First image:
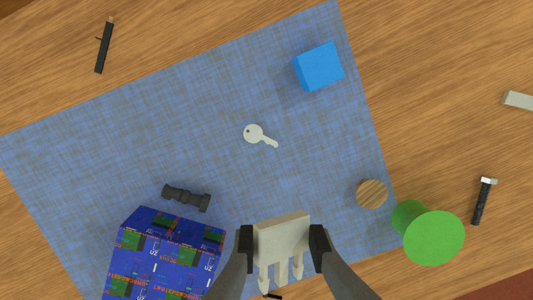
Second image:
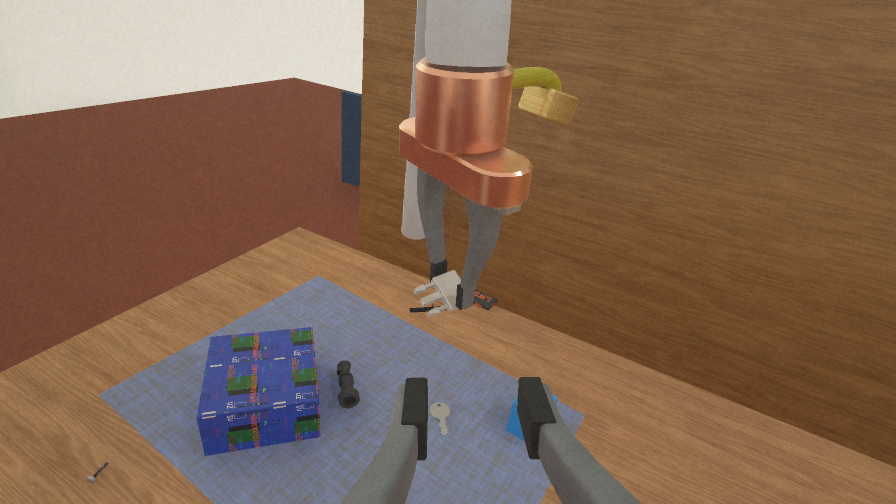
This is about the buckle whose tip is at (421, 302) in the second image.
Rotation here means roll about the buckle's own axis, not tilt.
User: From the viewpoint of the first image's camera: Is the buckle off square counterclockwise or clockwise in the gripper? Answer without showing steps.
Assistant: counterclockwise
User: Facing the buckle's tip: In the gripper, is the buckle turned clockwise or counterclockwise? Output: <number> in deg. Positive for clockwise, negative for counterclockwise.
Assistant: 27.1
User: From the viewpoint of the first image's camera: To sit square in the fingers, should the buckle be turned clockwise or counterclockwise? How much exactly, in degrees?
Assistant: 27.1° clockwise
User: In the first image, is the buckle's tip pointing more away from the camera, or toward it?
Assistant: away
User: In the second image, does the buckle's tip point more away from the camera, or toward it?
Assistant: toward
